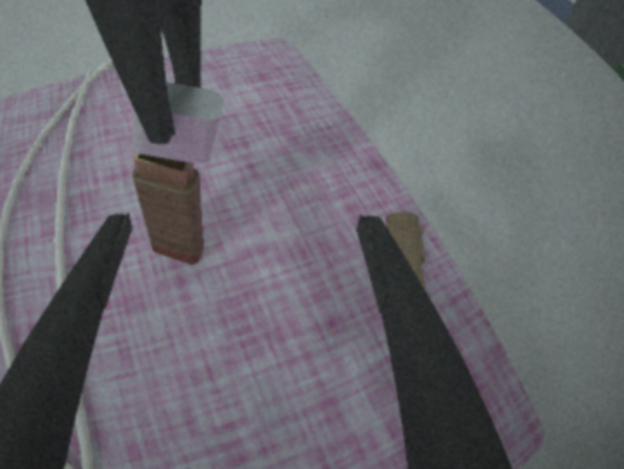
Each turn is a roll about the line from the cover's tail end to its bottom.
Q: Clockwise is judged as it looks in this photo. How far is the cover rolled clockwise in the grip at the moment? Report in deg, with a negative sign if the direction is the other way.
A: -15

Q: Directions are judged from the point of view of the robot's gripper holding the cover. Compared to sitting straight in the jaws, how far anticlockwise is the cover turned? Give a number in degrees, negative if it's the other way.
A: 15

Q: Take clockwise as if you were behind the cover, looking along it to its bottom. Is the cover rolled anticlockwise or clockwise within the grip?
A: Anticlockwise

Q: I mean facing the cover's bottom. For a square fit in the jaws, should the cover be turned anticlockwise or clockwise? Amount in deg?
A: 15° anticlockwise
